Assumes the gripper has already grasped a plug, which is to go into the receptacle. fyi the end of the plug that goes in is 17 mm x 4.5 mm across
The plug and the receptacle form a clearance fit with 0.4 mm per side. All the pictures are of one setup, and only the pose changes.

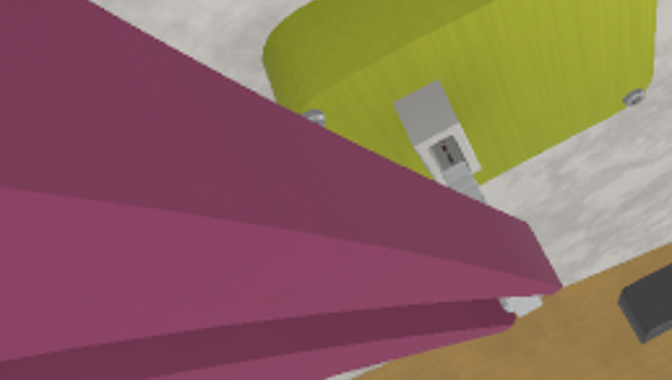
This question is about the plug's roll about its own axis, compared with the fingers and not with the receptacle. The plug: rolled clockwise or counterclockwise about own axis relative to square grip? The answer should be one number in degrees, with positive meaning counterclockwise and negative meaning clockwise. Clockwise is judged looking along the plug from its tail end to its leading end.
-27.5
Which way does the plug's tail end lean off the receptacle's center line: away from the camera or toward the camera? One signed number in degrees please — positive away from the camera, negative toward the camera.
1.3
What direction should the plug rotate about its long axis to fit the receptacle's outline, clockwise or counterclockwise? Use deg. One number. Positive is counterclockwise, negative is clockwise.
-0.5
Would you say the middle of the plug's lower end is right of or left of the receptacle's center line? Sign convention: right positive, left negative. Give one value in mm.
0.1
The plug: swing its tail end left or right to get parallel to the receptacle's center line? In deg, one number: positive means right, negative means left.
0.0
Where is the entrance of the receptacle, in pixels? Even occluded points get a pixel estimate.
(450, 160)
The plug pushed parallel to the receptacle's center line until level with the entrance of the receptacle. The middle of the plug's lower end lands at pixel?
(451, 159)

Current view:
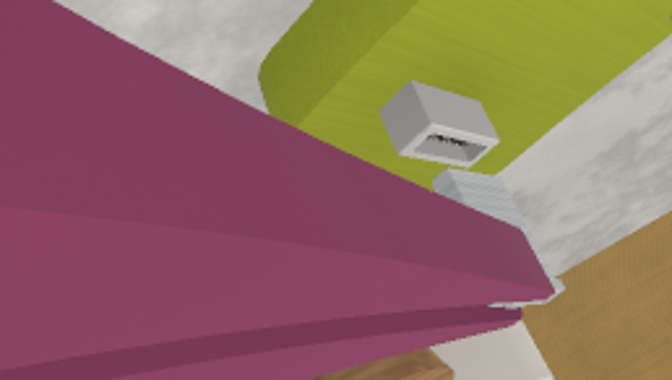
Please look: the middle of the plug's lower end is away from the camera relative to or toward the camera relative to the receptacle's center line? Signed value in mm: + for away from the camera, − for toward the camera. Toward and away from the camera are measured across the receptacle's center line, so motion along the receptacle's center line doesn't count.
0.0
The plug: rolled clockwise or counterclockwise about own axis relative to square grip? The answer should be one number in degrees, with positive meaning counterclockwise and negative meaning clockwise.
0.0
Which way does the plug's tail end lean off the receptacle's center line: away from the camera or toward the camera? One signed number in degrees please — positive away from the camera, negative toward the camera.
0.0
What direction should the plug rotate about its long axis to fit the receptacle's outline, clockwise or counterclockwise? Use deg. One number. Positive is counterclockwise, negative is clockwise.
0.0
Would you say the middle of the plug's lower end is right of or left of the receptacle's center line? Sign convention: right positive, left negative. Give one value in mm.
0.0
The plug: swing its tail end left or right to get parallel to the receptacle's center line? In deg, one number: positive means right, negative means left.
0.0
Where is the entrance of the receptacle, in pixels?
(451, 148)
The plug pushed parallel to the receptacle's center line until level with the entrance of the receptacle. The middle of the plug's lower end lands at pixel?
(451, 148)

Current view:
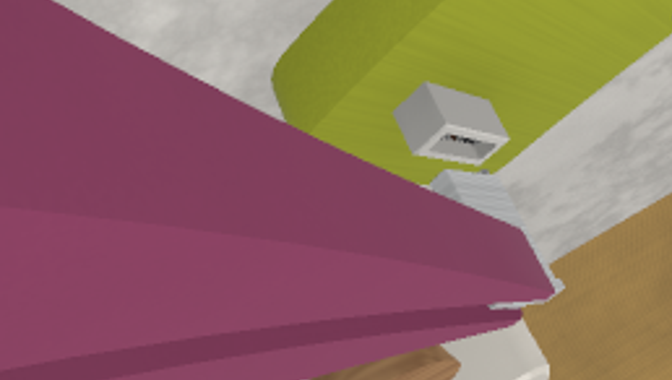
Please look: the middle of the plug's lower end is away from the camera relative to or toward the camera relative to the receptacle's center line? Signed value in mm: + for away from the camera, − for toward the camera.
-4.5
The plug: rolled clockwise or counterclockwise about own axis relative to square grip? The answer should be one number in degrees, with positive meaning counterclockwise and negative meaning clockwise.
0.0
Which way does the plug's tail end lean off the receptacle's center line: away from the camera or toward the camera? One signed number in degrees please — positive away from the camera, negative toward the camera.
0.0
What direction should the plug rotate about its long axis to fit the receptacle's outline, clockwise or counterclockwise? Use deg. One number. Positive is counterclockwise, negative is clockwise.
-0.8
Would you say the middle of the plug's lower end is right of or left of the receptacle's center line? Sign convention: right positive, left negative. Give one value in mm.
-2.6
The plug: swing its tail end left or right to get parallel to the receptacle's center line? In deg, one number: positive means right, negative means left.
0.0
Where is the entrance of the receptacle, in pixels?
(464, 147)
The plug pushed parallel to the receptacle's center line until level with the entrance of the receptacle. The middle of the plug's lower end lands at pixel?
(447, 145)

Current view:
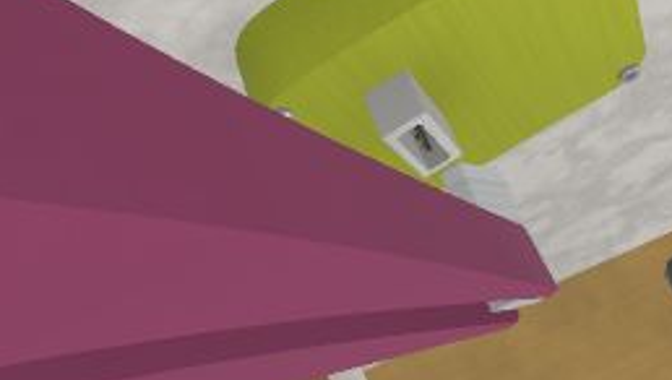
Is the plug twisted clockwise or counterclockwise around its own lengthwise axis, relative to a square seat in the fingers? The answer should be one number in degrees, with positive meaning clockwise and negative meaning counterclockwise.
6.2
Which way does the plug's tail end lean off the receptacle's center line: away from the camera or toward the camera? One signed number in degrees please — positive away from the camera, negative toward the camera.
9.5
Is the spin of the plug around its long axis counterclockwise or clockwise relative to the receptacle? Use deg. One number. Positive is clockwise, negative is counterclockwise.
-15.3
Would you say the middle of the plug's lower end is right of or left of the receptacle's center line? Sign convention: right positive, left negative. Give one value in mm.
5.9
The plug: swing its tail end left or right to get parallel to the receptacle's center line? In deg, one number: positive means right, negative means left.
4.9
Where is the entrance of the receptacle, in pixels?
(424, 148)
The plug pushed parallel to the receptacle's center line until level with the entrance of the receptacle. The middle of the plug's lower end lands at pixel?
(452, 131)

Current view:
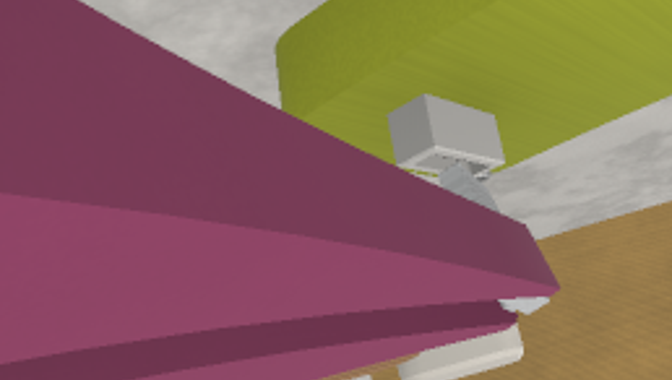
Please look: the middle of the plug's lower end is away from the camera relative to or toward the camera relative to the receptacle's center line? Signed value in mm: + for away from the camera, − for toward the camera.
1.7
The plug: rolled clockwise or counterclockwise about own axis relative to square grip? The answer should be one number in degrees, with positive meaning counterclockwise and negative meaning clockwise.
-19.3
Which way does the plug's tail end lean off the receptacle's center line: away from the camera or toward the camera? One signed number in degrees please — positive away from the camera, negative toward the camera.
-8.0
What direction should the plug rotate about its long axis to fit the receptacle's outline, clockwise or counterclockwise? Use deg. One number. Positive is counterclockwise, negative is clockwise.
19.3
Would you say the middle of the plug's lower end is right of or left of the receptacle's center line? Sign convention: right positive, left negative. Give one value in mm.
1.1
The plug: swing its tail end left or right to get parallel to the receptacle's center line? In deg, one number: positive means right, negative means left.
-12.6
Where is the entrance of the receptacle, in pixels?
(453, 165)
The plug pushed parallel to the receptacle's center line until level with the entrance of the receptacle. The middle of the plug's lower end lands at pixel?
(460, 167)

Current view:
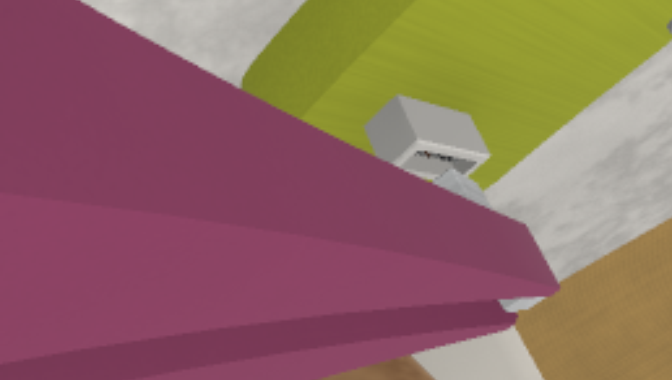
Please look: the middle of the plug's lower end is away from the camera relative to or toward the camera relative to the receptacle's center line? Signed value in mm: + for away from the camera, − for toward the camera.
1.9
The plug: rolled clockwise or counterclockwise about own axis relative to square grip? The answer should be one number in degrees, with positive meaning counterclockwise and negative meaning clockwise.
-19.0
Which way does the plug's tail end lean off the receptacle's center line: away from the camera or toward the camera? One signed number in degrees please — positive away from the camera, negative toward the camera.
8.2
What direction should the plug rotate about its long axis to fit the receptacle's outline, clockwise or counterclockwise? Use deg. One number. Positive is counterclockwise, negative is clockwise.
19.0
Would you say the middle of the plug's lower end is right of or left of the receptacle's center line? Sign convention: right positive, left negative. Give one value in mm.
1.0
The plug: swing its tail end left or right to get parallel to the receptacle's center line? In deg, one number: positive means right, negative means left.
-3.9
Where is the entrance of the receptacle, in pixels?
(440, 164)
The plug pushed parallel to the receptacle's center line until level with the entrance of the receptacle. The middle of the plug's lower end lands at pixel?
(447, 166)

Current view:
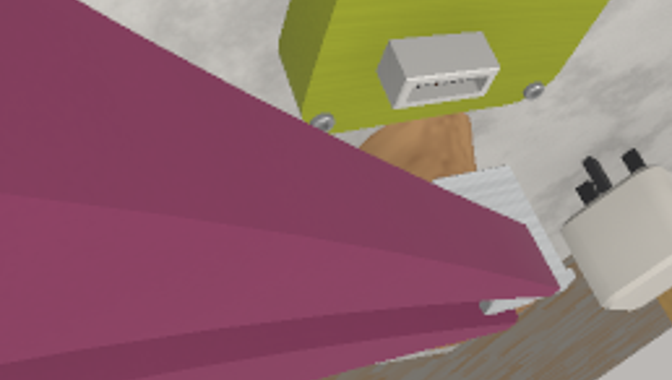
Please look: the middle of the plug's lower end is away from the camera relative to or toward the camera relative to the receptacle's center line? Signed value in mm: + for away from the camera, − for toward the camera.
-3.5
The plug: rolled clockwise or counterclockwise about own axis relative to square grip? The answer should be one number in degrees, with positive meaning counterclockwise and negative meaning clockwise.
25.7
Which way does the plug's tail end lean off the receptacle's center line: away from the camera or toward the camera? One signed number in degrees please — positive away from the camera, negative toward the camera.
0.0
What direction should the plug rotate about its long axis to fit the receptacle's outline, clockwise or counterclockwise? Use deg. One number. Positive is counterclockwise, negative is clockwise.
1.4
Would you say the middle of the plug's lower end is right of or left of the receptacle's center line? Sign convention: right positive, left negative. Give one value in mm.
-4.3
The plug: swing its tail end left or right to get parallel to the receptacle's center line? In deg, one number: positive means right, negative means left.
0.0
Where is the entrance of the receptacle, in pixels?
(448, 88)
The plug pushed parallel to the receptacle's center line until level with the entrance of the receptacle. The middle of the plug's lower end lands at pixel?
(424, 91)

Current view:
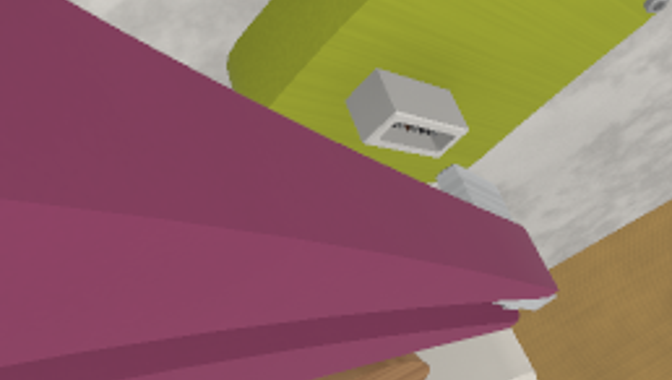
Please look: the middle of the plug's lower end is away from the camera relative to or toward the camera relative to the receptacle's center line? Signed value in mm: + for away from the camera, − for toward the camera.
3.7
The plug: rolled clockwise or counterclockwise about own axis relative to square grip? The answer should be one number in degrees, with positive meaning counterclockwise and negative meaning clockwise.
-11.5
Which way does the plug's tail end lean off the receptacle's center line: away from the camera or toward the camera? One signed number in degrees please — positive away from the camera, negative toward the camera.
-0.3
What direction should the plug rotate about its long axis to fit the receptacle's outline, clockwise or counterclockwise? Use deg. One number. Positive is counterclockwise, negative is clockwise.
11.5
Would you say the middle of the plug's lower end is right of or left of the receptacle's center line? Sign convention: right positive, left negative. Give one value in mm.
4.4
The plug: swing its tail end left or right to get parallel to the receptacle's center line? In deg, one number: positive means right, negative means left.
0.9
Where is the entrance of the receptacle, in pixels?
(418, 137)
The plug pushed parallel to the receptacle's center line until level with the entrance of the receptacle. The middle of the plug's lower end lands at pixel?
(443, 135)
